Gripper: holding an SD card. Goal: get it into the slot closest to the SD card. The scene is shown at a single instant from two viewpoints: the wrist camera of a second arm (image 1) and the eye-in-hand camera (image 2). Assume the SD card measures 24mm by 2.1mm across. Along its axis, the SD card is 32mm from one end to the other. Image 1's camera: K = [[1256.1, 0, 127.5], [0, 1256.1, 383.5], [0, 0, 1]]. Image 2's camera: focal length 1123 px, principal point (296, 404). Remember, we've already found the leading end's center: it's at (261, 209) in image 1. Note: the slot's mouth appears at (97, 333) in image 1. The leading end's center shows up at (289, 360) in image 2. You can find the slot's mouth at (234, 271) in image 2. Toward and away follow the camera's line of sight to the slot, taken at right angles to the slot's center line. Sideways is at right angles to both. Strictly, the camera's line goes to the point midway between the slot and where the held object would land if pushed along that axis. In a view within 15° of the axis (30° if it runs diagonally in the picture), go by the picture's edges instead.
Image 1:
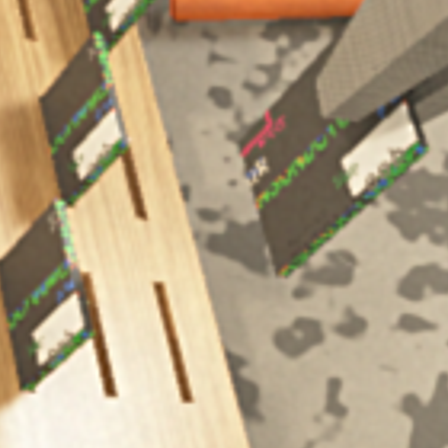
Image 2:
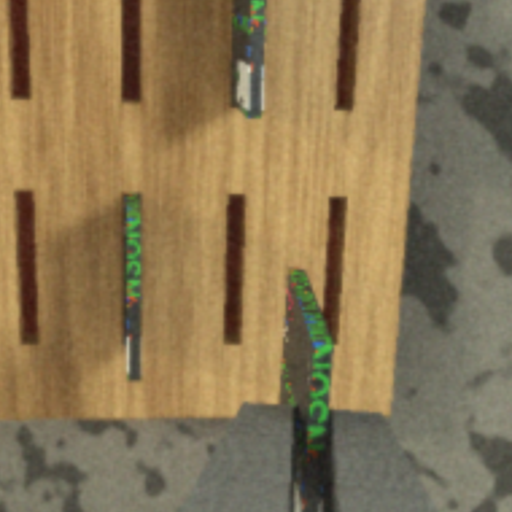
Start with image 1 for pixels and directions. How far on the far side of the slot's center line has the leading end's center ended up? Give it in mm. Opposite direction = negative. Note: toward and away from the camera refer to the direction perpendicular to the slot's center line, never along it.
2
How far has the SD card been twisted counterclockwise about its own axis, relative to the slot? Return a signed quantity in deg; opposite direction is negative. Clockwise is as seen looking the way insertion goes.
-1
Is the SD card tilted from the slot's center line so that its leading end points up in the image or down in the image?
down
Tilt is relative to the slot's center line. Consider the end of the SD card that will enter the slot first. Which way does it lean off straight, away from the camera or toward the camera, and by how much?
Away from the camera, 3°
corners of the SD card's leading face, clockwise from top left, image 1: (237, 142), (248, 144), (286, 278), (275, 277)
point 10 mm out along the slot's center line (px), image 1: (128, 305)
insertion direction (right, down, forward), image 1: [-0.54, 0.44, 0.72]
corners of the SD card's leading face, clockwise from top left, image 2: (287, 267), (304, 268), (291, 447), (275, 447)
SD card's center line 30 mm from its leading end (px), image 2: (312, 450)
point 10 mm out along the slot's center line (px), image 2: (241, 287)
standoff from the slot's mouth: 42 mm
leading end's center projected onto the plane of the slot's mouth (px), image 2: (251, 278)
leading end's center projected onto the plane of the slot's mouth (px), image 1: (112, 340)
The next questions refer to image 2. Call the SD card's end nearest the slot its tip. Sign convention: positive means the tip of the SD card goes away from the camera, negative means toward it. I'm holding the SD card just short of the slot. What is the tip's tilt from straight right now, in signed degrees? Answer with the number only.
2
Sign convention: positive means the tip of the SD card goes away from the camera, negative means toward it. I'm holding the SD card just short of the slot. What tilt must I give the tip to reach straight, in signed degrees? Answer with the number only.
-2
